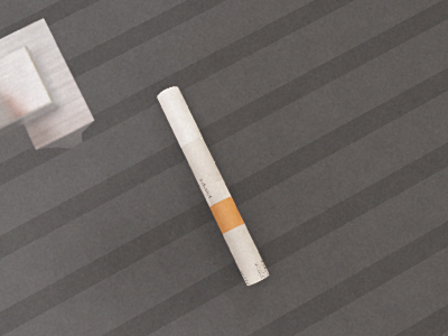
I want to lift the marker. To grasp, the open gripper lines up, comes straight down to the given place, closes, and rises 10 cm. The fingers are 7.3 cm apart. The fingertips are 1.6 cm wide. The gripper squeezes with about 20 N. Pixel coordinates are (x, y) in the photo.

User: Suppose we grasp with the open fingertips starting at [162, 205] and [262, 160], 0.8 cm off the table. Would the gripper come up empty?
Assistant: No
